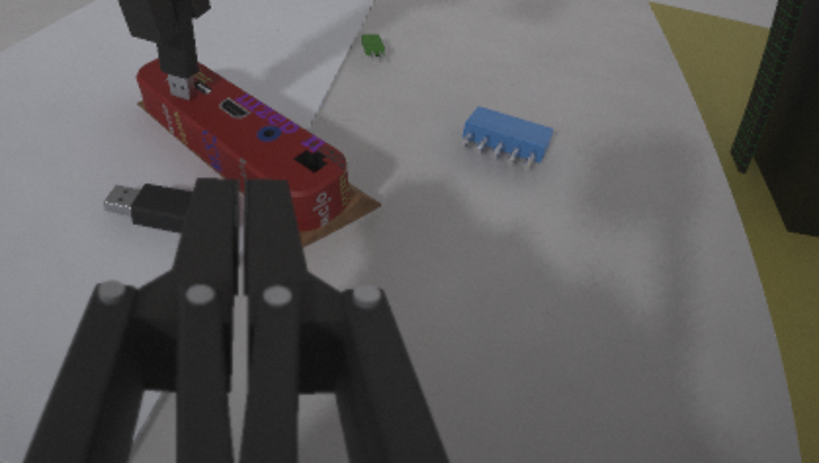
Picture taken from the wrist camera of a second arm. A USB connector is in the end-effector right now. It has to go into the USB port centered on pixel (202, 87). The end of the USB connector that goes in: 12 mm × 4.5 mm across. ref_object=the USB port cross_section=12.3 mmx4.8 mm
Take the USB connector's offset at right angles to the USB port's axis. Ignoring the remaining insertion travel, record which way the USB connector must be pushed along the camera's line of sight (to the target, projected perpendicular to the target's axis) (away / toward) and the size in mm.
Away, 3.7 mm

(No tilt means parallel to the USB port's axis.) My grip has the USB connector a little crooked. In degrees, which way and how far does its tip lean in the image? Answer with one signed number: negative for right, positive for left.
6°

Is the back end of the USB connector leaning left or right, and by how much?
Right, 6°

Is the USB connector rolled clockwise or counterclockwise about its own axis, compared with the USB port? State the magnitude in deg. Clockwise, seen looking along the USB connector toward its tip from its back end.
Unclear from this view: somewhere between 8 degrees counterclockwise and 40 degrees counterclockwise. A closer look or another angle would help.
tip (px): (183, 95)
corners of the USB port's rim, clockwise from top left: (190, 84), (199, 80), (213, 90), (205, 94)
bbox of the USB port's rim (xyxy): [190, 80, 213, 94]
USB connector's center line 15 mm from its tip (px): (178, 65)
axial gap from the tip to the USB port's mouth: 0.5 mm
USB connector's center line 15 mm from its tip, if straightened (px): (175, 67)
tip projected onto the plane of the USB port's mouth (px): (183, 96)
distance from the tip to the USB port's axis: 9.7 mm
